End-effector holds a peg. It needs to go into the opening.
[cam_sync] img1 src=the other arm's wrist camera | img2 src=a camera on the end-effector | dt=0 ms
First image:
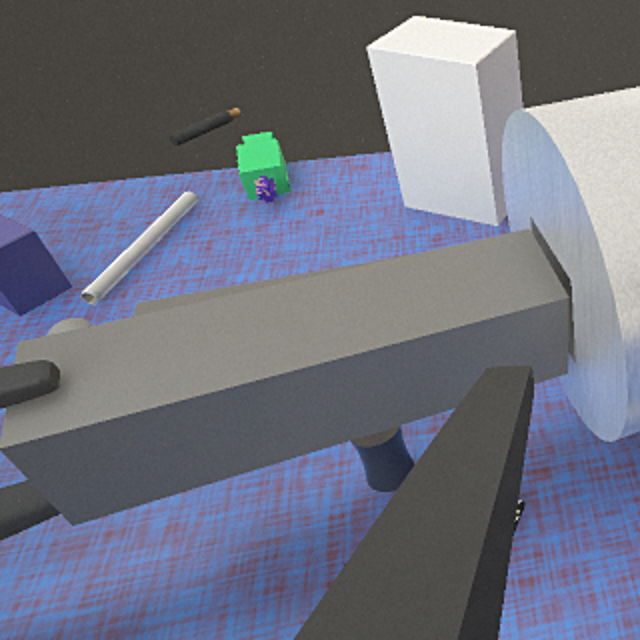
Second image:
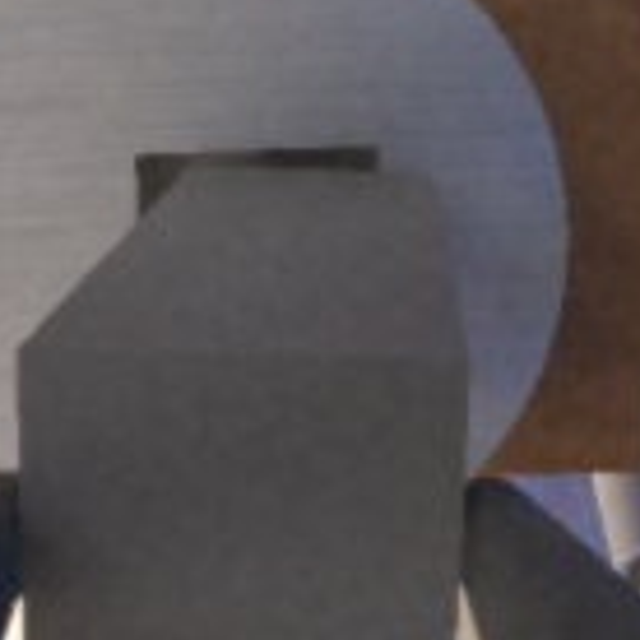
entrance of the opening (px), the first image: [553, 290]
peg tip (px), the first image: [549, 301]
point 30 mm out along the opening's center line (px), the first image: [459, 317]
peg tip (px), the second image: [308, 288]
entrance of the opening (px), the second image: [261, 270]
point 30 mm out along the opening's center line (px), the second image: [255, 305]
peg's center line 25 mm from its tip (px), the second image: [301, 319]
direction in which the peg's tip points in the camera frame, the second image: [0.07, -0.26, 0.96]
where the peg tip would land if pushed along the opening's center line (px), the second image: [308, 288]
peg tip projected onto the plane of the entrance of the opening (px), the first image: [551, 300]
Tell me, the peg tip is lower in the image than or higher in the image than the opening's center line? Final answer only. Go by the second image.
lower
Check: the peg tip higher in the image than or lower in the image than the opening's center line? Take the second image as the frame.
lower
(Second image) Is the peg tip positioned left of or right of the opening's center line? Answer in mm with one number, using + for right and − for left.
+6.7
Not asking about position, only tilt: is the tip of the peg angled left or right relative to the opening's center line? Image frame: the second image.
right
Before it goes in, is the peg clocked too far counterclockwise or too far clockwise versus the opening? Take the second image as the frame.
clockwise
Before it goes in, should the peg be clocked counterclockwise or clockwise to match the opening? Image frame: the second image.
counterclockwise
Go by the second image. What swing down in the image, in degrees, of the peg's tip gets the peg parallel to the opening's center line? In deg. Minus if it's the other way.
0
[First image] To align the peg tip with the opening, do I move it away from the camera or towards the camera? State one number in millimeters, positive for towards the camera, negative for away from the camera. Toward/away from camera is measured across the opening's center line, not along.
+6.5
